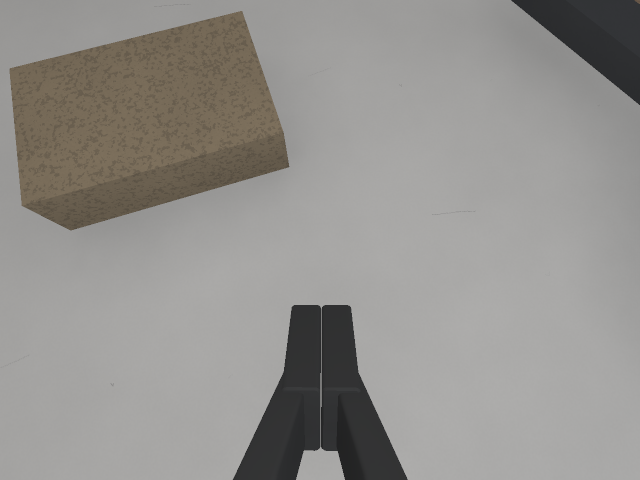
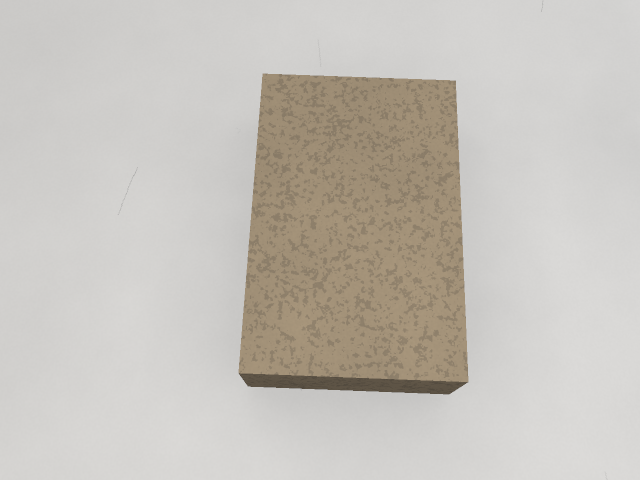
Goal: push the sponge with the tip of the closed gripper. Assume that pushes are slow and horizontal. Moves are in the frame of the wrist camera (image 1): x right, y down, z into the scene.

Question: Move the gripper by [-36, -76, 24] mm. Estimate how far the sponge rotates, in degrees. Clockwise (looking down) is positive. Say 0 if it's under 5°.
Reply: -14

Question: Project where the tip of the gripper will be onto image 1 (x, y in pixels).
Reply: [227, 121]

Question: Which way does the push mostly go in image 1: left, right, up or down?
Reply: up

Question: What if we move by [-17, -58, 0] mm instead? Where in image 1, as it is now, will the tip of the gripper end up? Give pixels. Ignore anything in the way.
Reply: [267, 153]

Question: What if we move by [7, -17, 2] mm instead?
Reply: [343, 280]

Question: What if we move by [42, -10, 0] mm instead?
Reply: [449, 302]

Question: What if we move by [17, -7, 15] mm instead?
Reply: [368, 304]

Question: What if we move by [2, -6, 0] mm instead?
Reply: [327, 314]

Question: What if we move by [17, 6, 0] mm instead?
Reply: [373, 349]

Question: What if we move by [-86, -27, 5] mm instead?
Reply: [65, 248]
